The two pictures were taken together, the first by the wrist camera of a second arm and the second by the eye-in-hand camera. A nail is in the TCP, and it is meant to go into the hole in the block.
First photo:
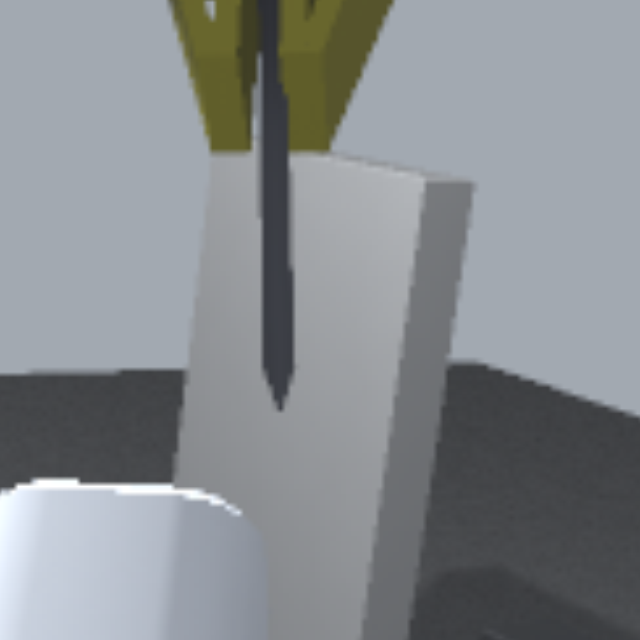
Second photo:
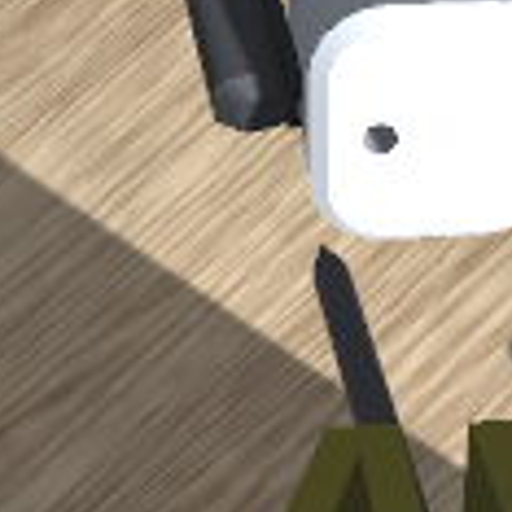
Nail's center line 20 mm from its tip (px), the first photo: (276, 230)
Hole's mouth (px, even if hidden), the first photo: (192, 561)
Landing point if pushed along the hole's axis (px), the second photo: (309, 144)
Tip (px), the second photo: (322, 247)
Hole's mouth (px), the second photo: (380, 139)

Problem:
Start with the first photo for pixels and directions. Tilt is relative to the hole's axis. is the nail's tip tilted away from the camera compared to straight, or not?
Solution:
yes

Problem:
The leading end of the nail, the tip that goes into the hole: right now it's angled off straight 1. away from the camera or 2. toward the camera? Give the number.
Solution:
1
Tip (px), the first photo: (279, 410)
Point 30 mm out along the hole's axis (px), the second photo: (422, 346)
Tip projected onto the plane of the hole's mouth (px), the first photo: (268, 567)
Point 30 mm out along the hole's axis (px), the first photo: (221, 291)
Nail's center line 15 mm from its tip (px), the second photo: (351, 342)
